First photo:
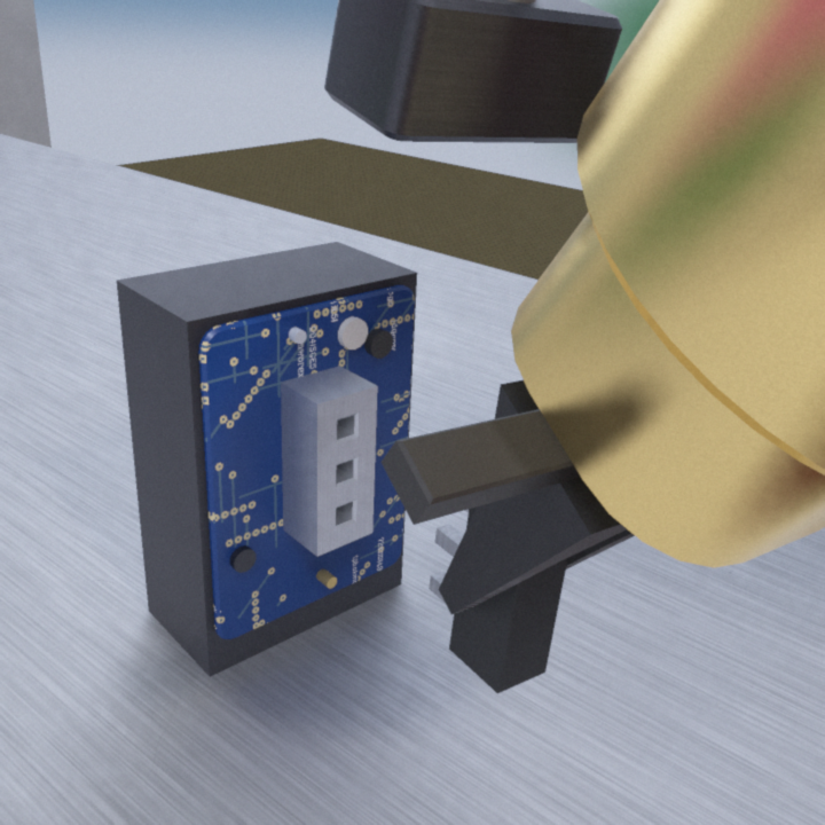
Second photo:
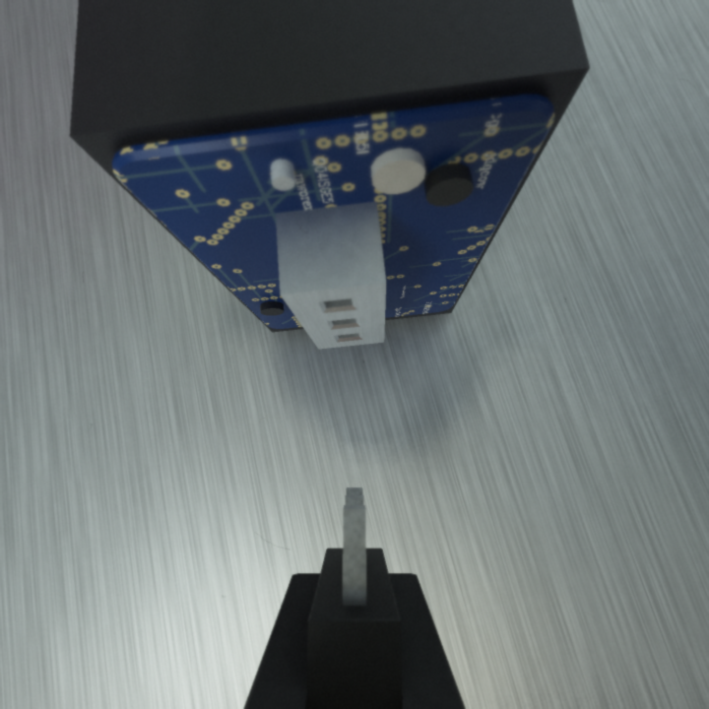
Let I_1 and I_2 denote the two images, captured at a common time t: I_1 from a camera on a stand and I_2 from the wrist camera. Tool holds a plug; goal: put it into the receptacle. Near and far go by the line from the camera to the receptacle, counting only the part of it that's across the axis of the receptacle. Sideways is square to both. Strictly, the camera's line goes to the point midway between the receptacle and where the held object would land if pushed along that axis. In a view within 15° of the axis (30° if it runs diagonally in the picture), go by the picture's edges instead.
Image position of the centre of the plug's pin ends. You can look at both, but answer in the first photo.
(442, 533)

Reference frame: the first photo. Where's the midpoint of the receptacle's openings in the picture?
(346, 472)

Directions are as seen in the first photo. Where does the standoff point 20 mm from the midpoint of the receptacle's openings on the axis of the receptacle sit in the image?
(400, 507)

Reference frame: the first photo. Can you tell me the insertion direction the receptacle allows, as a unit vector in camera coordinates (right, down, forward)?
[-0.66, -0.36, 0.67]

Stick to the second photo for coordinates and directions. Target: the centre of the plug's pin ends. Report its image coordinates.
(354, 496)

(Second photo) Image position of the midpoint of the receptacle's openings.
(344, 324)

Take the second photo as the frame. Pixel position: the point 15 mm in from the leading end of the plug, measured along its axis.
(354, 581)

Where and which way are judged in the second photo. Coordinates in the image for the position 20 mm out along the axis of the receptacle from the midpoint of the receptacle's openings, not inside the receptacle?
(352, 418)

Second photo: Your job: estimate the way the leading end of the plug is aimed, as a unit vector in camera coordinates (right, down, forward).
[0.00, -0.98, 0.20]

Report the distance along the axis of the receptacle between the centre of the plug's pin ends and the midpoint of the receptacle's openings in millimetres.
35.0 mm

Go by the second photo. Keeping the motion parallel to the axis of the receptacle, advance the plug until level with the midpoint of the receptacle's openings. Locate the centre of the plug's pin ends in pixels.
(339, 322)

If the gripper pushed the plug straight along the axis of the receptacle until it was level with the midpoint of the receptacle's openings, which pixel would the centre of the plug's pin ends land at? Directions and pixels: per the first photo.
(343, 468)

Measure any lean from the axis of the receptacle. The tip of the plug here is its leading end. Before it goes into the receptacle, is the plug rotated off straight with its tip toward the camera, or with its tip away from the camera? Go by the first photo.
It's rotated with its tip away from the camera.

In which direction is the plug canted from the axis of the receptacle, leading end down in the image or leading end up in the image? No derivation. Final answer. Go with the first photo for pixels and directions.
up

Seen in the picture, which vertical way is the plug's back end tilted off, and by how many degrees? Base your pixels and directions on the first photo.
Down, 3.7°

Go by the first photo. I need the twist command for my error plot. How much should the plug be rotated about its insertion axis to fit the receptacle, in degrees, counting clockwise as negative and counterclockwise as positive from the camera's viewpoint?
3.7°

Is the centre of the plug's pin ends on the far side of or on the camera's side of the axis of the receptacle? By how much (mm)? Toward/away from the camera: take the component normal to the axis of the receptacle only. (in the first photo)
1.6 mm to the camera's side

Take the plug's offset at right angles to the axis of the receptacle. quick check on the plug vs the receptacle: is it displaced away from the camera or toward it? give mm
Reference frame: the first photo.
toward the camera, 1.6 mm

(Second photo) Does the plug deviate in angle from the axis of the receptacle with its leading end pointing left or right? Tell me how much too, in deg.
5.3° right
